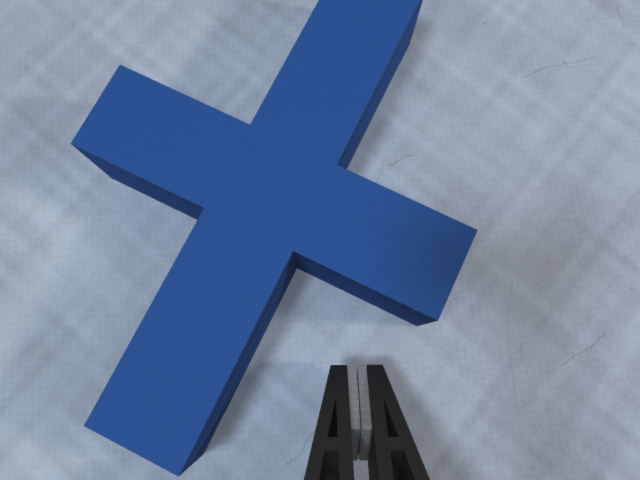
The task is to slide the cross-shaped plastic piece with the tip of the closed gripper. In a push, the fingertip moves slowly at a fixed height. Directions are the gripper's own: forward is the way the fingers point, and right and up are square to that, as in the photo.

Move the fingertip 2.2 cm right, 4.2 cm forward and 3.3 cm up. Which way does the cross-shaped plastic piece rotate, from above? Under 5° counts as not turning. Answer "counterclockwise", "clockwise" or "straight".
counterclockwise

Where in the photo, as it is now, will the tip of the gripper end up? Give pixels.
(430, 187)

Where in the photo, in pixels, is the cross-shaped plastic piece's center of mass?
(275, 201)
